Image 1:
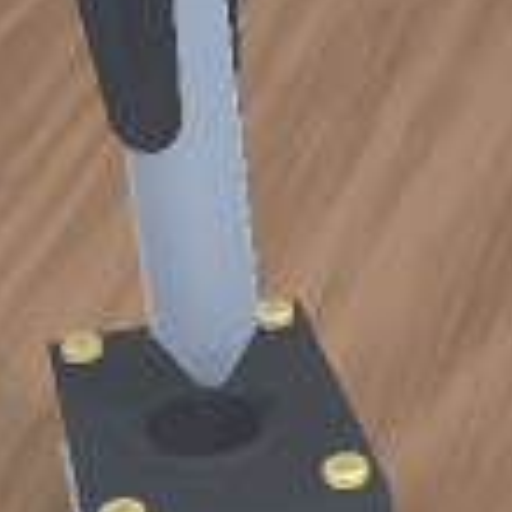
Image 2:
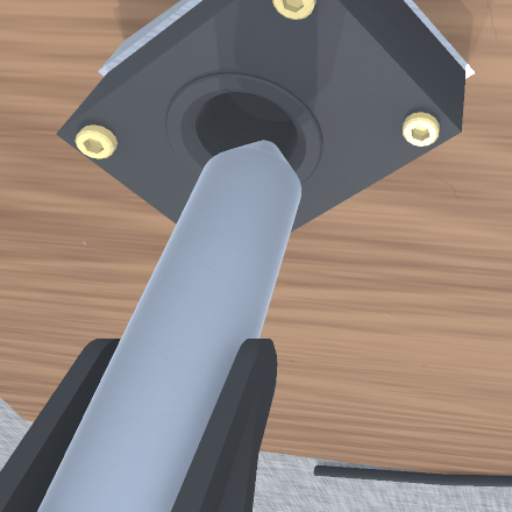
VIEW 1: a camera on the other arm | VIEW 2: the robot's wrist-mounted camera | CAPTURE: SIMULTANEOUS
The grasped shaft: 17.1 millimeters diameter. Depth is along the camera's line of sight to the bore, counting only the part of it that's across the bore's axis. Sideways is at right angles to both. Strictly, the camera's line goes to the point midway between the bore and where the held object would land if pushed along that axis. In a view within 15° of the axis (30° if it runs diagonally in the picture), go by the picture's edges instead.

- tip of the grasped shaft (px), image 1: [212, 379]
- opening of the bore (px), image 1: [202, 414]
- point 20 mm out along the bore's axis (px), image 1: [186, 305]
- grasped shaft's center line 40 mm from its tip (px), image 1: [183, 146]
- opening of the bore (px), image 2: [244, 139]
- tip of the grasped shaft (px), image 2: [265, 150]
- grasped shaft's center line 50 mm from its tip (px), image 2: [173, 389]
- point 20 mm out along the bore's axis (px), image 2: [209, 212]
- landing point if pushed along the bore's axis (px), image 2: [270, 138]
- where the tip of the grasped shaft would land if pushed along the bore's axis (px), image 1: [214, 397]
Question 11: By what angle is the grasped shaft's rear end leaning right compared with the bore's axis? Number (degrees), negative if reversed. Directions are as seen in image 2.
1
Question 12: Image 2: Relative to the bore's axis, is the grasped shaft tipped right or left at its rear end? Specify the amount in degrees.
right, 1°
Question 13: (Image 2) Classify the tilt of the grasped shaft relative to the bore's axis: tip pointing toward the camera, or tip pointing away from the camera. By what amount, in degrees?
away, 1°
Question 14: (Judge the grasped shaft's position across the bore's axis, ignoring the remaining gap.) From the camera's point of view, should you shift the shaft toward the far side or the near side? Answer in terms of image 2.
The far side
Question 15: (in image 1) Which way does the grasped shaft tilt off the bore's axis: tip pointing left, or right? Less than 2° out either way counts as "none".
none
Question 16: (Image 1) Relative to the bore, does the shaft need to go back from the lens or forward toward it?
Forward toward the lens, 4.6 mm.
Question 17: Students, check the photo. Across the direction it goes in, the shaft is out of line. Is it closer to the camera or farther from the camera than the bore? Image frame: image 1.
Farther
